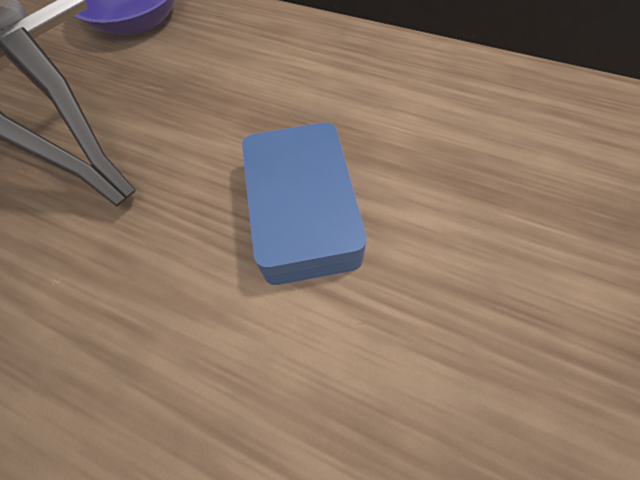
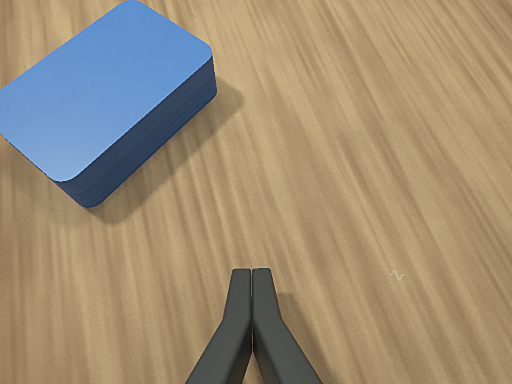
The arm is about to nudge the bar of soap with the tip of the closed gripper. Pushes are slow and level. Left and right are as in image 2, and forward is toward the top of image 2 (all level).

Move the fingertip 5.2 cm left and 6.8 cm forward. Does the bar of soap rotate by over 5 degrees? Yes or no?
No

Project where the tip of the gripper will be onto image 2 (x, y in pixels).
(130, 123)
